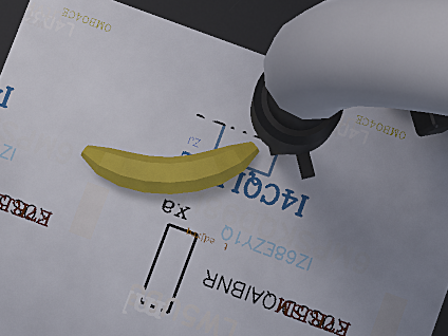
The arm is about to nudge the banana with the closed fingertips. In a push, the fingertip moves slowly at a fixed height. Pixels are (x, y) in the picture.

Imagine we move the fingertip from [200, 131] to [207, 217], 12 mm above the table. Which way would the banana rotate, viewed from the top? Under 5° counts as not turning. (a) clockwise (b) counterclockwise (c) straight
a
